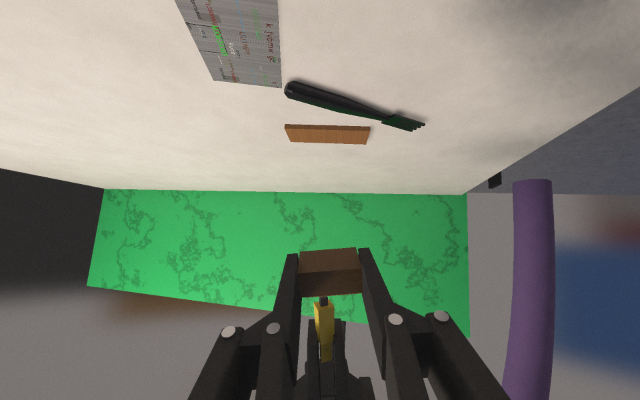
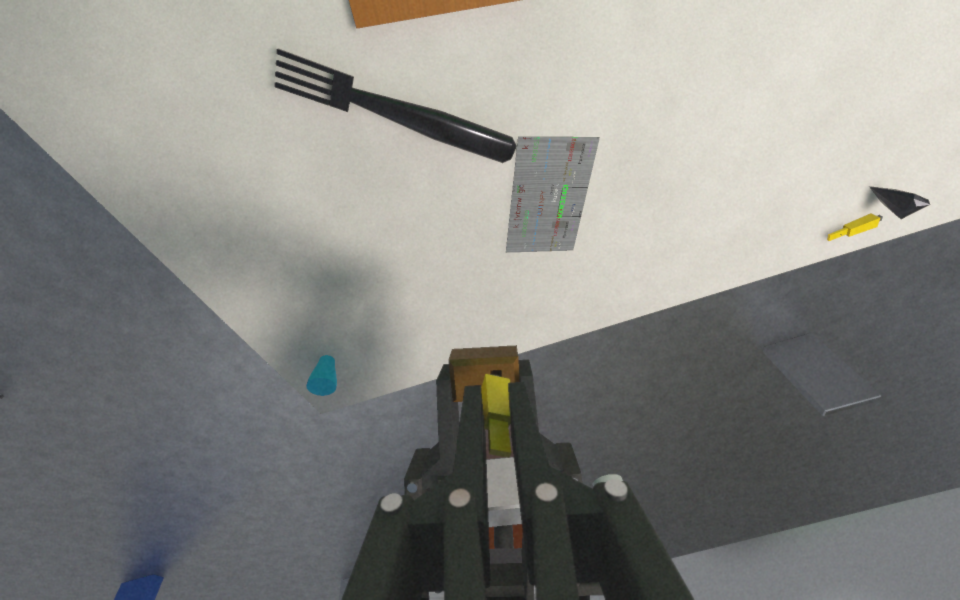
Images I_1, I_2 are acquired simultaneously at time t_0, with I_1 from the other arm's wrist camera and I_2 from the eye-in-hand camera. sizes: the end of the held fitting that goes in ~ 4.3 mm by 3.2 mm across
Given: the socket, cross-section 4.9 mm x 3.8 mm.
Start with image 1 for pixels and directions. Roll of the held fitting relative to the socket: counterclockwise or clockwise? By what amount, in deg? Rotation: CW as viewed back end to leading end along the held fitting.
19 degrees clockwise

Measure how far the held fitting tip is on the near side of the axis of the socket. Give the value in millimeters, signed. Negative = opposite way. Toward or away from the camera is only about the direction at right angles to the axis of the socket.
-4

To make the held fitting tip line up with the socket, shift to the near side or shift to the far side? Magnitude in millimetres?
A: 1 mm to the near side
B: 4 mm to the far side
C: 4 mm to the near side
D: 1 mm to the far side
C

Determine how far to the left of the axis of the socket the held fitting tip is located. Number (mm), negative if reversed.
0

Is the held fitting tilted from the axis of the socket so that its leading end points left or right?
right

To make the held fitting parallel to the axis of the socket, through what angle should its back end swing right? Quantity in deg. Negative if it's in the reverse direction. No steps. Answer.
3

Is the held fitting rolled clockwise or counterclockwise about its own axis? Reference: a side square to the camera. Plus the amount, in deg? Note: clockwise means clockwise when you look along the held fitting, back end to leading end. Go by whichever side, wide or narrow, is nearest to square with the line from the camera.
Hard to tell from this view: probably between 52 degrees clockwise and 4 degrees clockwise. I'd look again from closer, or from another side.

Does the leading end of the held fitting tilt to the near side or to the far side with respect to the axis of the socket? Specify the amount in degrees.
9 degrees to the far side

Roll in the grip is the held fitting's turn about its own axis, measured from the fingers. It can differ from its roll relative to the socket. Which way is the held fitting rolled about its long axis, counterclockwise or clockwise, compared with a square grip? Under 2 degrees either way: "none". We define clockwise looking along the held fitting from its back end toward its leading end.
clockwise

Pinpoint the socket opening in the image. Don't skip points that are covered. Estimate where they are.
(321, 282)

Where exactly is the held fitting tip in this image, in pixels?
(323, 296)

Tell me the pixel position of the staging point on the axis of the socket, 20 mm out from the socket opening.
(324, 312)

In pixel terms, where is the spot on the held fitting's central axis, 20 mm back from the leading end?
(324, 328)

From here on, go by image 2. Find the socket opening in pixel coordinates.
(495, 374)

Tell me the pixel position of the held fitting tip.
(494, 378)

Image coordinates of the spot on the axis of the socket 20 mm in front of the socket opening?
(495, 395)

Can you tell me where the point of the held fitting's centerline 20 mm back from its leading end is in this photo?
(496, 410)

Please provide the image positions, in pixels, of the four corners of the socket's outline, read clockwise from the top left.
(489, 370), (501, 370), (501, 378), (490, 378)

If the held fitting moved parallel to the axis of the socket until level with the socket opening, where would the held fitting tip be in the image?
(494, 366)

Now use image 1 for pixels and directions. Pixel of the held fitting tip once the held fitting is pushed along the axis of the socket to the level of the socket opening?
(321, 278)
